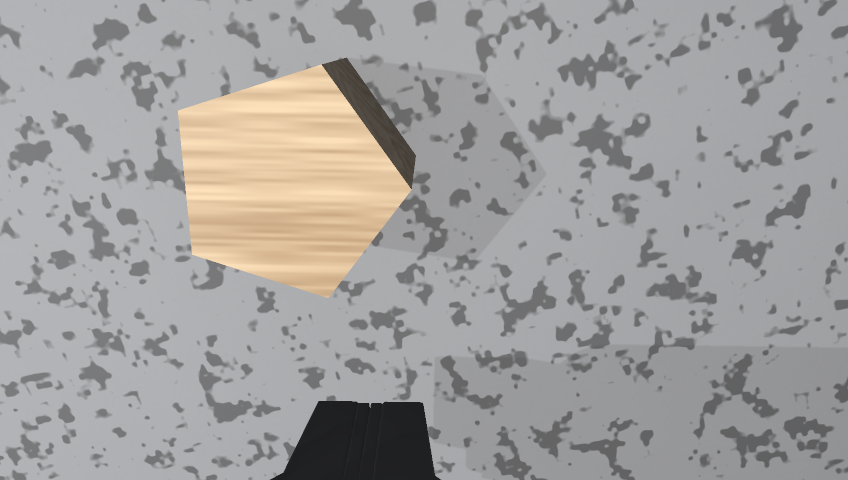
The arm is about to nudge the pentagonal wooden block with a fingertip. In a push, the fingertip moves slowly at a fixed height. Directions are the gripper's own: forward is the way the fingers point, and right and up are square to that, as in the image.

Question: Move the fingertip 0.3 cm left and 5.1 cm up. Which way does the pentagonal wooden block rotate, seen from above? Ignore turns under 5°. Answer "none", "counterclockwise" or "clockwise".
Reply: counterclockwise

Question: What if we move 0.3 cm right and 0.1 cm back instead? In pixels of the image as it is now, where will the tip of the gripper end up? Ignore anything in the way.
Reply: [387, 456]

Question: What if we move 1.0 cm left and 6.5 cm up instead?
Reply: [296, 87]

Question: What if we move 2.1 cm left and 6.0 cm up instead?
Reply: [230, 119]

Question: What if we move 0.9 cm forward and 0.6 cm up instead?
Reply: [374, 397]
